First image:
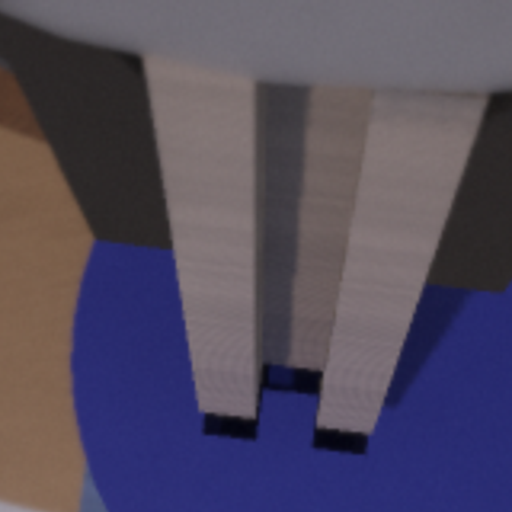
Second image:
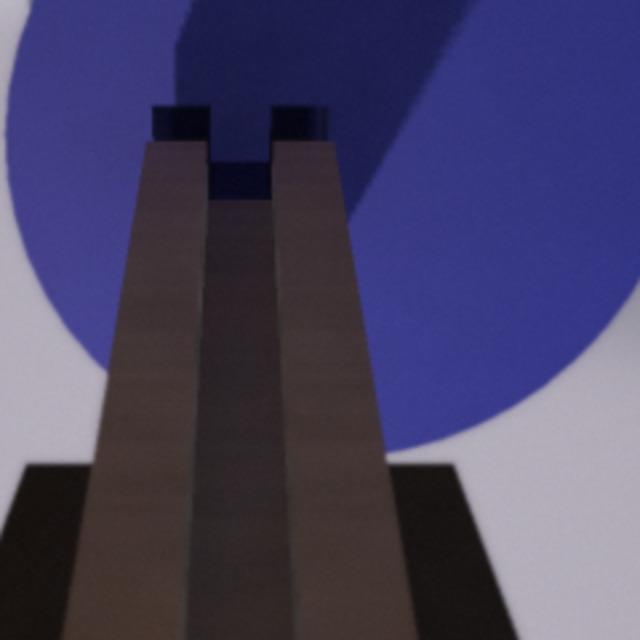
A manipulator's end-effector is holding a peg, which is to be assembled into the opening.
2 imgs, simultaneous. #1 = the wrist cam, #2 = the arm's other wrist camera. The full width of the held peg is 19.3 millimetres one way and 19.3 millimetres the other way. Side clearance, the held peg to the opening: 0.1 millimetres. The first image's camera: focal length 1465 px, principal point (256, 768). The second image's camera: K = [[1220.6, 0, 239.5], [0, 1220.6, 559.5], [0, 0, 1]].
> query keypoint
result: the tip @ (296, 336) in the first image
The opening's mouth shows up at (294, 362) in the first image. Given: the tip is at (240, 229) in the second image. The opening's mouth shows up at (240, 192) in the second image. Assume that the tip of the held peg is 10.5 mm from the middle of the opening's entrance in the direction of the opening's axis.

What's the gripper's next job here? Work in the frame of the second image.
It's lined up and straight, so slide it straight in.
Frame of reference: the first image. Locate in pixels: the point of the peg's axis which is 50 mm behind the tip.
(315, 143)
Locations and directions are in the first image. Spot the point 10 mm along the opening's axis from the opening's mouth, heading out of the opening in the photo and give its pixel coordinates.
(297, 337)
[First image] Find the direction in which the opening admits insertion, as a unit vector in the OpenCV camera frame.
[0.00, 0.00, 1.00]
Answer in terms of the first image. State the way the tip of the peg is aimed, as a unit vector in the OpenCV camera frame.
[0.00, 0.00, 1.00]
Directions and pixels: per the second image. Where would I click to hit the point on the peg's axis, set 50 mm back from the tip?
(240, 502)
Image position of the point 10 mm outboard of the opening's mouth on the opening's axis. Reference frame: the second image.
(240, 228)
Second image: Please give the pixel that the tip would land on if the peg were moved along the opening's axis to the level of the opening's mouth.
(240, 191)
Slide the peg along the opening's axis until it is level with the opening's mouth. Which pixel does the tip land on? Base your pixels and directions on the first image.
(294, 362)
